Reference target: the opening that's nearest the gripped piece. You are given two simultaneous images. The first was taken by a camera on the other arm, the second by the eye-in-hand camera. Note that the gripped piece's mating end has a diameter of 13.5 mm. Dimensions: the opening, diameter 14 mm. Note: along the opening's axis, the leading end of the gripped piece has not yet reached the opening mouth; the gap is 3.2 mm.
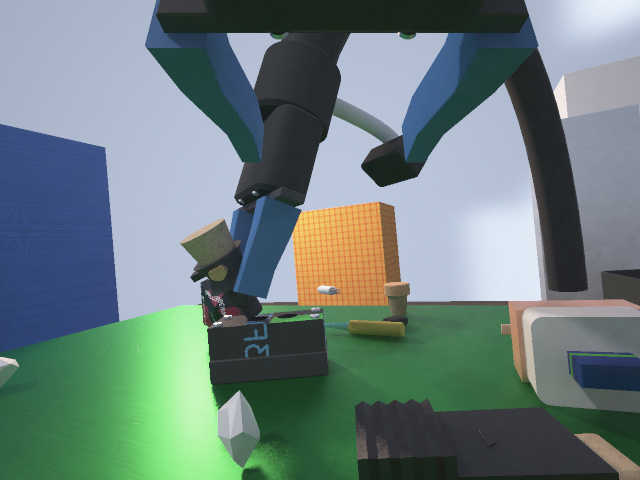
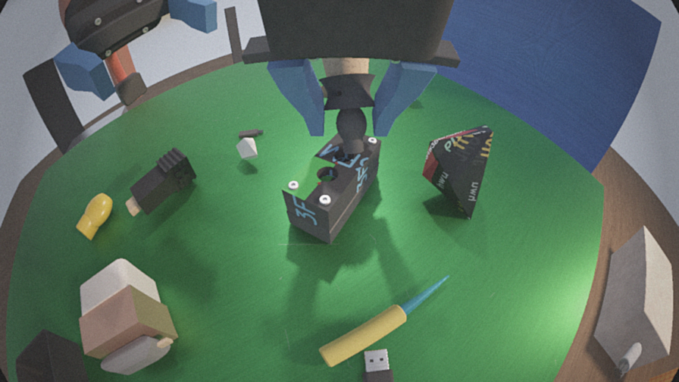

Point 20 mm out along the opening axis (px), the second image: (344, 131)
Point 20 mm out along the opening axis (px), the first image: (255, 290)
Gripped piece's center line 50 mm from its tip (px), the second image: (347, 77)
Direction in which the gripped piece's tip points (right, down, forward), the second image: [0.09, 0.93, 0.34]
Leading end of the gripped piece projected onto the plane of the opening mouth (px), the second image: (353, 155)
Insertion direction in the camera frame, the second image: [0.00, 0.66, 0.75]

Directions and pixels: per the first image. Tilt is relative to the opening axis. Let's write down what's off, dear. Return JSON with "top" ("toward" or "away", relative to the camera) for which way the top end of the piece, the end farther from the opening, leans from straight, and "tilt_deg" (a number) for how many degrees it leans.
{"top": "toward", "tilt_deg": 15}

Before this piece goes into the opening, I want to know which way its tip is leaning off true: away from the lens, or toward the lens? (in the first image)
Away from the lens
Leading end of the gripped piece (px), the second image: (353, 151)
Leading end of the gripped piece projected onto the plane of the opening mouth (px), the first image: (255, 317)
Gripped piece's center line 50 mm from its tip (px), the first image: (217, 255)

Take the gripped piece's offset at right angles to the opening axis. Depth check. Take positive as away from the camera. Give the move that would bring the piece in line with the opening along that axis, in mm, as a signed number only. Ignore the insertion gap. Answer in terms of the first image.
-6.5

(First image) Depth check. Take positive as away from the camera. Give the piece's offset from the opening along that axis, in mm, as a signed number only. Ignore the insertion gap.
+6.5
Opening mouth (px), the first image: (258, 318)
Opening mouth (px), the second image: (343, 155)
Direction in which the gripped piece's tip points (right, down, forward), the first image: [0.44, 0.85, 0.30]

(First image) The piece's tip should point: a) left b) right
a

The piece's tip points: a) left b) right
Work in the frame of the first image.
b
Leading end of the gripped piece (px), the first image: (254, 312)

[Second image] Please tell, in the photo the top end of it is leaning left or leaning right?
left
